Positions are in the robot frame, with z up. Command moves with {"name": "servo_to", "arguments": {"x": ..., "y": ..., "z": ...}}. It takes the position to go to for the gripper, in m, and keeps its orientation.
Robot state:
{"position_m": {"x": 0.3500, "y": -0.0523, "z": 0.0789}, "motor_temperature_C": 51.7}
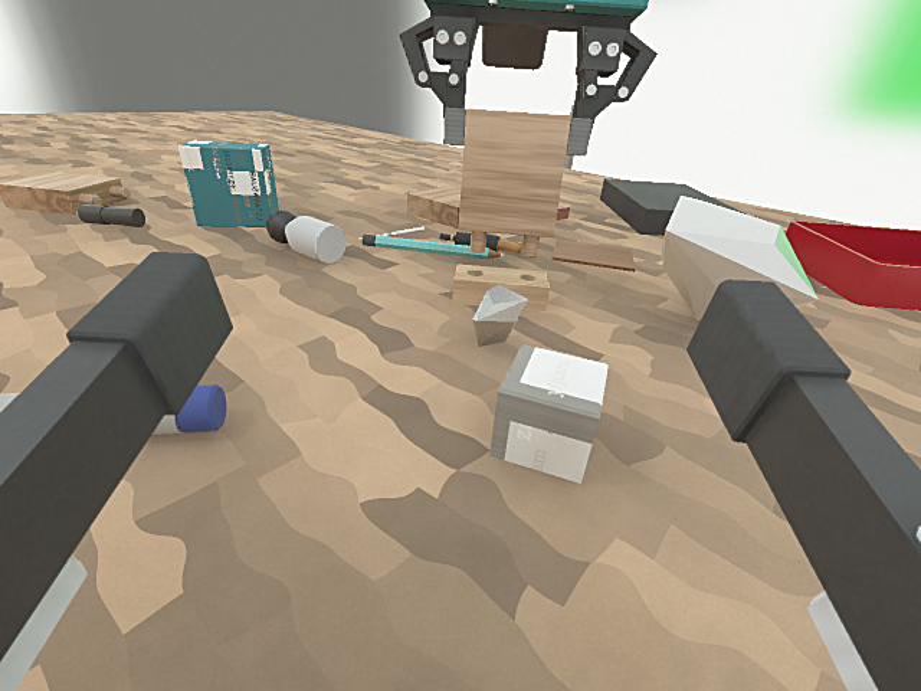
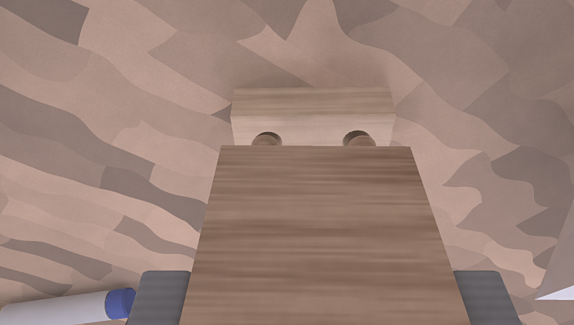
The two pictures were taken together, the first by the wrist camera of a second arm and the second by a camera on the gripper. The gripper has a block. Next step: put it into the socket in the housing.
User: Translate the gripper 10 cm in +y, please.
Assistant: {"name": "servo_to", "arguments": {"x": 0.3500, "y": 0.0477, "z": 0.0789}}
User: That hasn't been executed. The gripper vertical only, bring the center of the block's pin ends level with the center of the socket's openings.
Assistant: {"name": "servo_to", "arguments": {"x": 0.3500, "y": -0.0523, "z": 0.0691}}
